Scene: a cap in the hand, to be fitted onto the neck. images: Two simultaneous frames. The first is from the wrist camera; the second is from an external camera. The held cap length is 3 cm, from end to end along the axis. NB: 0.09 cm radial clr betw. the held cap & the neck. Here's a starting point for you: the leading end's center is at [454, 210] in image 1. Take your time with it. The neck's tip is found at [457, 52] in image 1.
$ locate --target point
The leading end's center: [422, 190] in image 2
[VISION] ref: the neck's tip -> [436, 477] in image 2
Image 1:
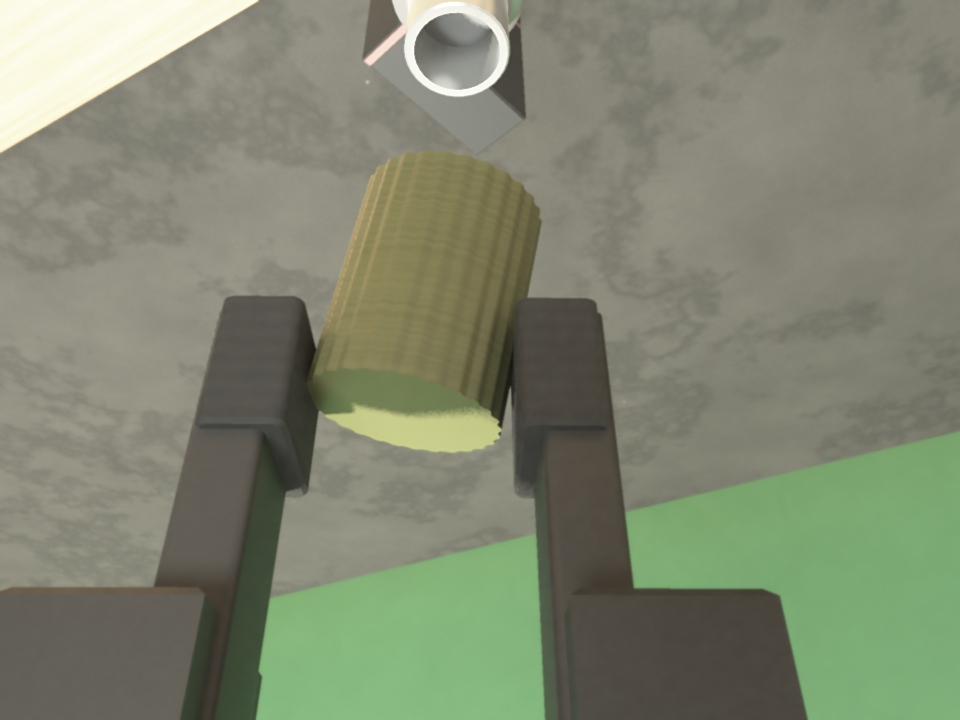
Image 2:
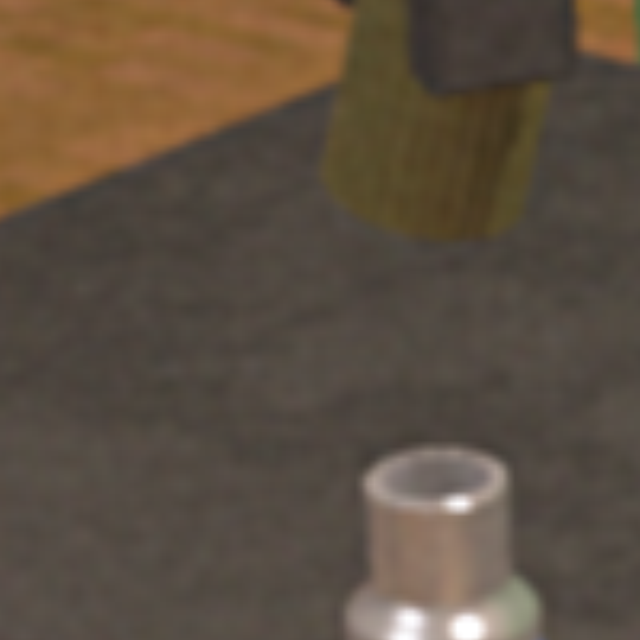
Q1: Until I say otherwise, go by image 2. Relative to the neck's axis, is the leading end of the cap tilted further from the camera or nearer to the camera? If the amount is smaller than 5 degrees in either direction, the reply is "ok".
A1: further
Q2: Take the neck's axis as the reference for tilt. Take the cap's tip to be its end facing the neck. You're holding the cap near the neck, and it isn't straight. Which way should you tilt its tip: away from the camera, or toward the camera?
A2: toward
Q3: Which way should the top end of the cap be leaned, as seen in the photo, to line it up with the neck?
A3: Left
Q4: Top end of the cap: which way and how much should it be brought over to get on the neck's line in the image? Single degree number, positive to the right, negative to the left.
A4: -13°
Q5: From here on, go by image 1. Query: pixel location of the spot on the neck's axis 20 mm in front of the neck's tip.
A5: [455, 132]
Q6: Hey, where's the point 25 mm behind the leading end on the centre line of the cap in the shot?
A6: [412, 376]
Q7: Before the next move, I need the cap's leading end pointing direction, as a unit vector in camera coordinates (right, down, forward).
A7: [0.19, -0.88, 0.43]
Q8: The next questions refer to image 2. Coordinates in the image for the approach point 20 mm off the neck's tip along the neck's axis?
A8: [428, 322]
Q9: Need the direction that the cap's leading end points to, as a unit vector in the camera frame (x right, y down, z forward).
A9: [-0.17, 0.80, 0.58]
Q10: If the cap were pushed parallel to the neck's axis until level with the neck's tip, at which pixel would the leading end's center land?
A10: [435, 477]
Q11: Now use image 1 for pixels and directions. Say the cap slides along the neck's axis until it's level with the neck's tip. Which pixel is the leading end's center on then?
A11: [457, 52]
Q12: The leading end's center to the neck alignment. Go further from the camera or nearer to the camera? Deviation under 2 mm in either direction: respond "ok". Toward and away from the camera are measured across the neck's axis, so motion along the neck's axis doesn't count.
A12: ok
